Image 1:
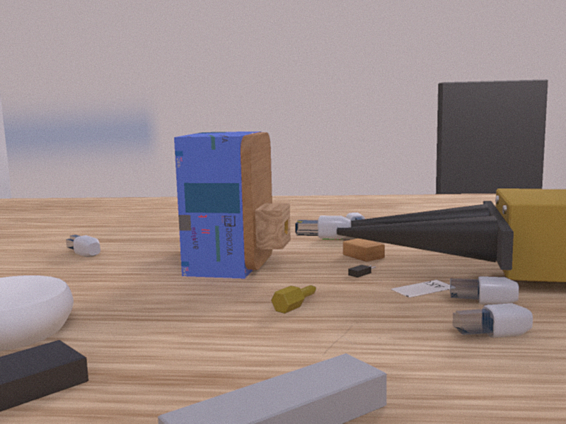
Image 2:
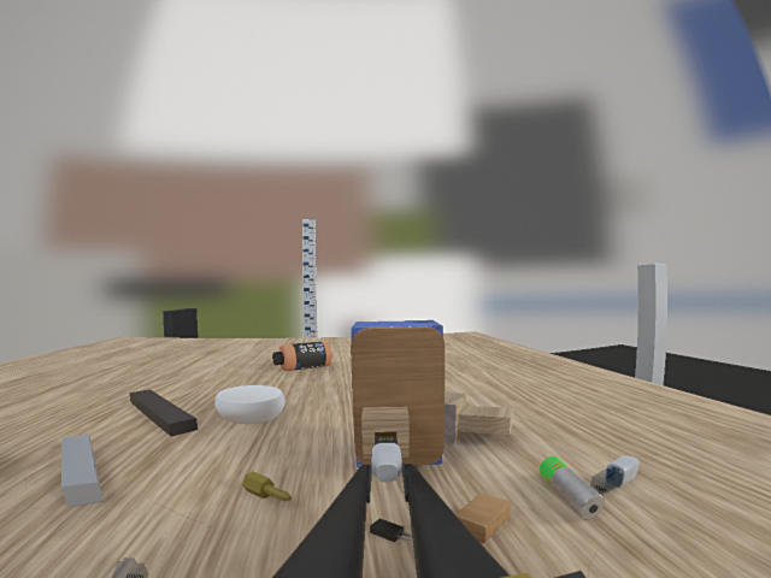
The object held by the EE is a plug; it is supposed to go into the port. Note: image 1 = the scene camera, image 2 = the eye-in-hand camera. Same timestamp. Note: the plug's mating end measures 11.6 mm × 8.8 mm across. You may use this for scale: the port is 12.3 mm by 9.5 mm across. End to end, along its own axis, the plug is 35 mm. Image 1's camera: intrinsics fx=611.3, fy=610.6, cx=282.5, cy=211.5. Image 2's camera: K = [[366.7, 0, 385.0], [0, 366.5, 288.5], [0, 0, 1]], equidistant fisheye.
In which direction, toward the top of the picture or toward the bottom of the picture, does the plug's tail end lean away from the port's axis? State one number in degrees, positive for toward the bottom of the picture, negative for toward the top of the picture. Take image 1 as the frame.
0
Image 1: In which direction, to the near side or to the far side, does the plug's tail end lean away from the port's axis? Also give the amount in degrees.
0°
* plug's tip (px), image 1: (296, 226)
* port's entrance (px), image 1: (286, 225)
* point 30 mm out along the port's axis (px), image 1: (332, 226)
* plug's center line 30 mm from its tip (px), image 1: (342, 227)
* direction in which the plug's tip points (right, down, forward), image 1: [-0.98, -0.01, 0.21]
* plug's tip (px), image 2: (386, 443)
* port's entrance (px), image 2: (385, 437)
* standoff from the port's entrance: 6.7 mm
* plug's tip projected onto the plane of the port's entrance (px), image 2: (386, 438)
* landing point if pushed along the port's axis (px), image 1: (286, 226)
